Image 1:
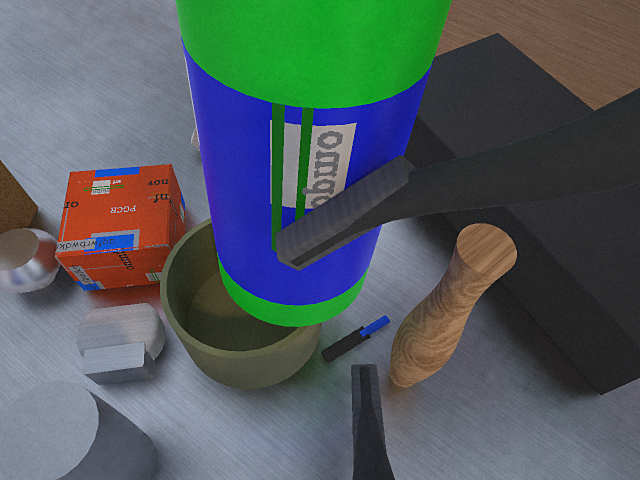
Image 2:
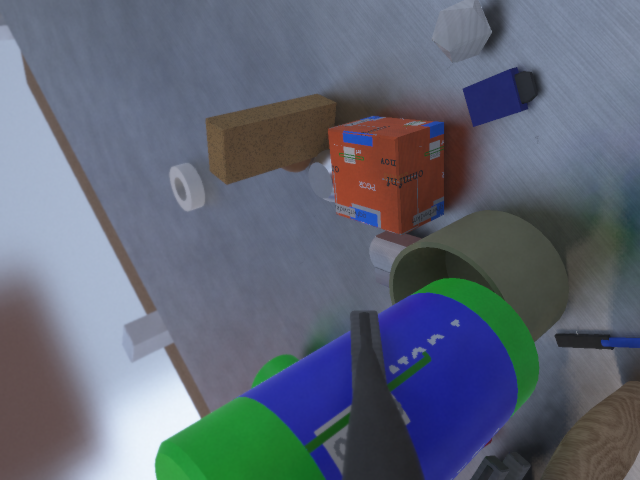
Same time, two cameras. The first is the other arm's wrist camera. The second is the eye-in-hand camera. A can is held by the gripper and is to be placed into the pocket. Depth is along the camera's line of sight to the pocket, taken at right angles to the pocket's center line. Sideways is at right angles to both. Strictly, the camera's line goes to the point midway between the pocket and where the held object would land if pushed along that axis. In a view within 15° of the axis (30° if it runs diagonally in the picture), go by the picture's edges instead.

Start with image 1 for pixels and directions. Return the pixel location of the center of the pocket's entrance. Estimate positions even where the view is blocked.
[244, 277]
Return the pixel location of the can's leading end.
[293, 262]
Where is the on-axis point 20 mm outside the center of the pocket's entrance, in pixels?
[238, 249]
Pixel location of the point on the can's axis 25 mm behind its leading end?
[296, 219]
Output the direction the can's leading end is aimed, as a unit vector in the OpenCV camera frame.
[-0.08, 0.59, 0.80]
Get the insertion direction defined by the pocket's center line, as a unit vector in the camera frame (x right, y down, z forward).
[-0.04, 0.53, 0.85]
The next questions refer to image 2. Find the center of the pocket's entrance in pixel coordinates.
[444, 311]
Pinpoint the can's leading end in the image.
[471, 342]
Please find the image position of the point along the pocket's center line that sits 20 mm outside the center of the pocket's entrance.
[412, 333]
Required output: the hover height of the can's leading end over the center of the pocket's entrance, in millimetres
9 mm
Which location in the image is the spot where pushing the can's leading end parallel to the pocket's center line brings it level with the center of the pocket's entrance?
[484, 331]
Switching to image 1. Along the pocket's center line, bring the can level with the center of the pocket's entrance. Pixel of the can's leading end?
[294, 273]
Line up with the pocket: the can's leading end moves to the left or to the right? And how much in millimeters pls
left, 18 mm
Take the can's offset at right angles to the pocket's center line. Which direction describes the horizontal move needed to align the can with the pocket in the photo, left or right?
Left
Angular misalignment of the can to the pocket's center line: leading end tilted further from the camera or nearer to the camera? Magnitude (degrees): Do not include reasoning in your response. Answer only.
nearer, 3.7 degrees
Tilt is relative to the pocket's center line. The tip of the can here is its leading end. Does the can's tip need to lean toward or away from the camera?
It needs to lean away from the camera.
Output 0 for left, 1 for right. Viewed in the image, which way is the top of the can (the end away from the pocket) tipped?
1
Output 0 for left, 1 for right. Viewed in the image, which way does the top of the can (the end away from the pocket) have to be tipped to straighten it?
0
